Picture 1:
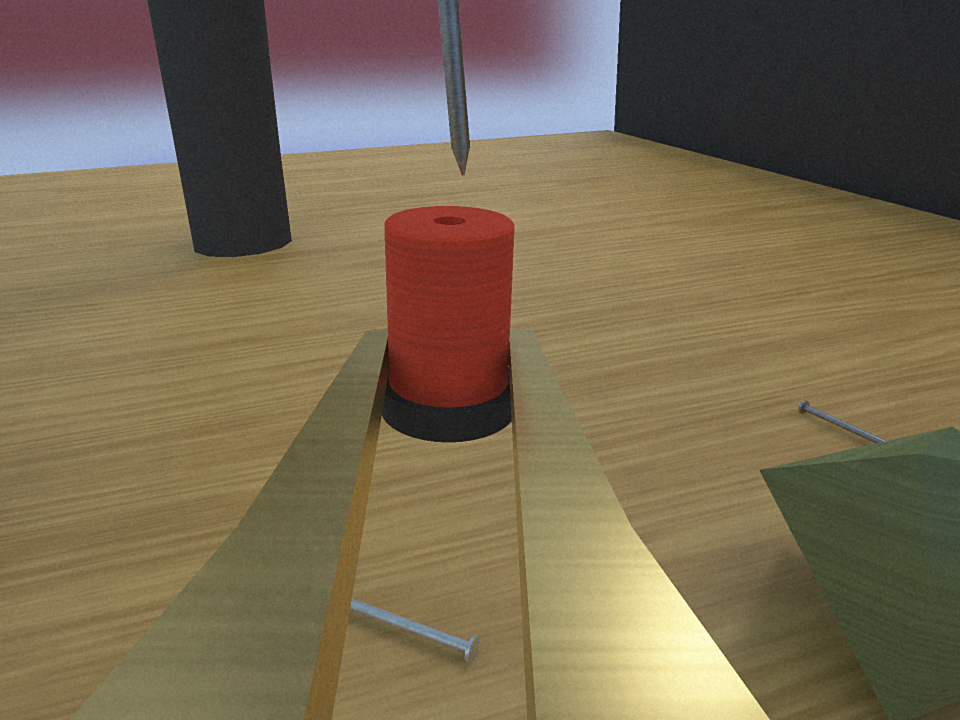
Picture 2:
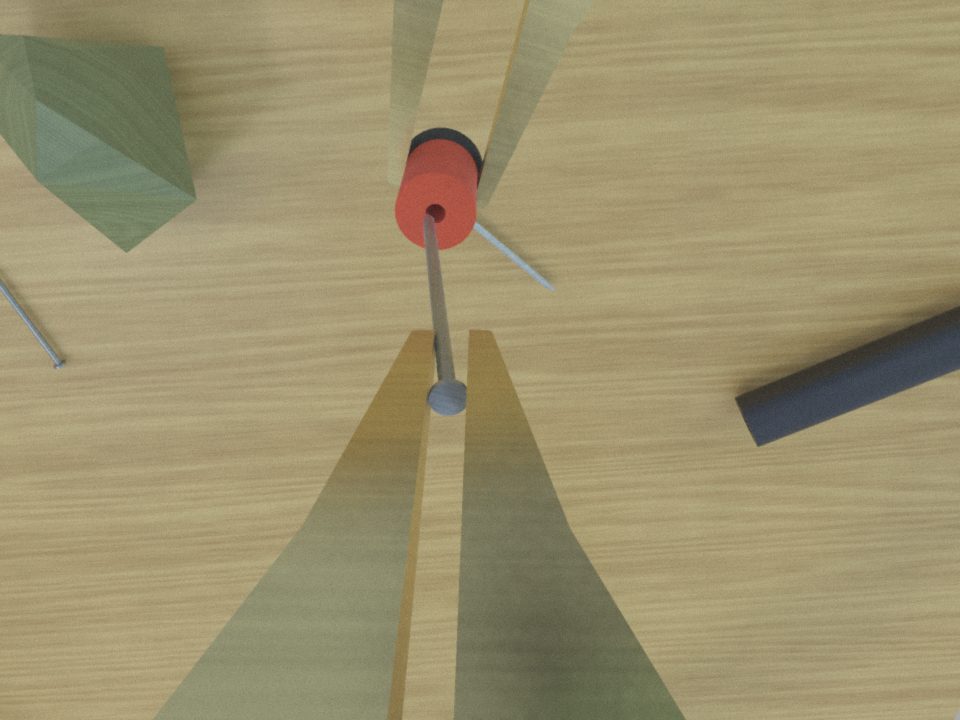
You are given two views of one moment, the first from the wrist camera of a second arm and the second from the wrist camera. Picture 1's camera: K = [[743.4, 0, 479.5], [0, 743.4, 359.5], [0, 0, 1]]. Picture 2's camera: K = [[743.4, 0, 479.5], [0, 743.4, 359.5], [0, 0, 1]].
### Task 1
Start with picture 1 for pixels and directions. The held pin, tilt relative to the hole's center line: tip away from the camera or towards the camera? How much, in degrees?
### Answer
3 degrees away

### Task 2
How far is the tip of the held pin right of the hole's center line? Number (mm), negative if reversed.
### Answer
+1.8

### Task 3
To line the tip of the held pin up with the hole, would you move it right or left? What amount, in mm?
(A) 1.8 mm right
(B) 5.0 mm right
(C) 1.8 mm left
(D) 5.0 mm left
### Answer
C

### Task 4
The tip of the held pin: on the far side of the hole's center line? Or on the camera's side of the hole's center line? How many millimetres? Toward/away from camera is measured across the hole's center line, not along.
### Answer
2.2 mm to the camera's side

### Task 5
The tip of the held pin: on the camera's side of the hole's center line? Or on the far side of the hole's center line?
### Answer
Camera's side

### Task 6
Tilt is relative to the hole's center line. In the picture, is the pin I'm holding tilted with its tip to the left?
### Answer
No

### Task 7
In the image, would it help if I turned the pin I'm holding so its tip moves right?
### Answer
No
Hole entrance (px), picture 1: [449, 220]
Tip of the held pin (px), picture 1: [463, 175]
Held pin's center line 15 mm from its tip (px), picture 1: [452, 56]
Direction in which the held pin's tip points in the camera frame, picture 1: [0.08, 0.88, 0.47]
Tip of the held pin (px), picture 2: [427, 214]
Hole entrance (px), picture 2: [435, 213]
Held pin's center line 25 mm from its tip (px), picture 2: [433, 263]
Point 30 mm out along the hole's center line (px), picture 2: [426, 273]
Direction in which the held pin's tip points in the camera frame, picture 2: [-0.10, -0.53, 0.84]
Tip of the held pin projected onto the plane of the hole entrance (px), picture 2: [429, 202]
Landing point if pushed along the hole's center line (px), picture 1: [462, 224]
